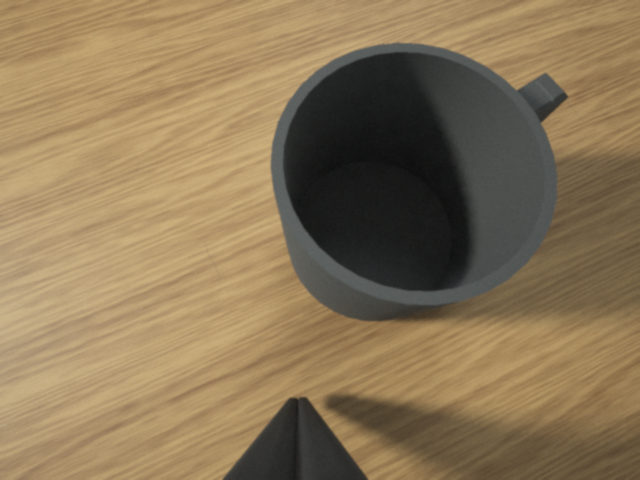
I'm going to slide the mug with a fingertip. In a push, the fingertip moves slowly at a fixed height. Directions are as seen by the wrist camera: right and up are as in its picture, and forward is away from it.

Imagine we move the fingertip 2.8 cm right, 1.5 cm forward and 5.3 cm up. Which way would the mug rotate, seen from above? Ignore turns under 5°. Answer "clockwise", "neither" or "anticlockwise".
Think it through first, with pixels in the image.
The push goes from (298, 402) to (362, 269).
In the image, it goes mostly up.
The center of mass is at (395, 206). Projected to the push's height, it's at (384, 223).
The push's line passes through the center of mass.
Pushing up, through the center of mass, slides it with almost no turn.
Answer: neither

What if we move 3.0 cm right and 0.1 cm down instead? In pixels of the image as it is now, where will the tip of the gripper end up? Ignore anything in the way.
(371, 404)
